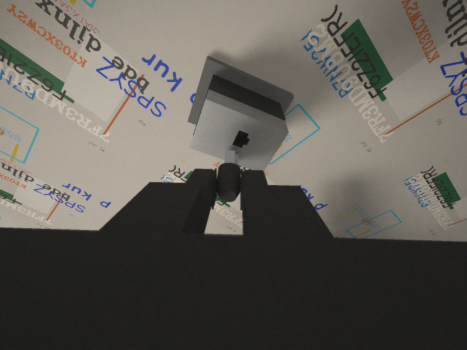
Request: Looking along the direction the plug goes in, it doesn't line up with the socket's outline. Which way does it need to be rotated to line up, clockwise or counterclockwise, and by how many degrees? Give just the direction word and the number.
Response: clockwise 22
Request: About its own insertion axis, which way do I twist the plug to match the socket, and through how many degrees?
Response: Clockwise, through 22 degrees.
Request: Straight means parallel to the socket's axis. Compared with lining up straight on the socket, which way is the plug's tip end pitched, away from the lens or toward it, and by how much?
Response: Toward the lens, 5°
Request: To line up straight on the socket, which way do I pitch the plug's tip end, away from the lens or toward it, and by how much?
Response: Away from the lens, 5°
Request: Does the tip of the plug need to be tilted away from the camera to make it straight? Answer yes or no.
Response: yes
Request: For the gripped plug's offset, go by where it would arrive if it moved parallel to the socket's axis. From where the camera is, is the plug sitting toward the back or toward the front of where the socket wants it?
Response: back
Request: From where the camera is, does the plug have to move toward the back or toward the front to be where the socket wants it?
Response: front
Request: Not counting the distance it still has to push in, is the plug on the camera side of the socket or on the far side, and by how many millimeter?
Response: On the far side, 12.8 mm.
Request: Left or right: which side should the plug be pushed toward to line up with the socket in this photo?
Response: right
